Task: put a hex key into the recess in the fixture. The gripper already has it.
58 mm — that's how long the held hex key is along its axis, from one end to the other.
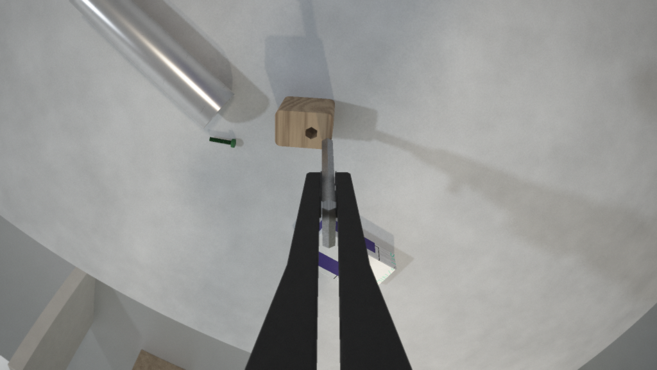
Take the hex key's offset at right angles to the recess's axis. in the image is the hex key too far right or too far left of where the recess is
too far right

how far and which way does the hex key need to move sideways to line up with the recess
9 mm left

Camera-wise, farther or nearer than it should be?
Farther

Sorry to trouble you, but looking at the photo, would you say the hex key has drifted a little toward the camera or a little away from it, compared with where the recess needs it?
away

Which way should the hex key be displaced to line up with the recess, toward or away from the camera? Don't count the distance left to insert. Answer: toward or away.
toward

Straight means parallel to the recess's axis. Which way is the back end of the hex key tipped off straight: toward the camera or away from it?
The back end is tipped away from the camera.

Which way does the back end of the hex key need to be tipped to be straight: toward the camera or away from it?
The back end needs to be tipped toward the camera.

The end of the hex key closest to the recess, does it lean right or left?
It leans left.
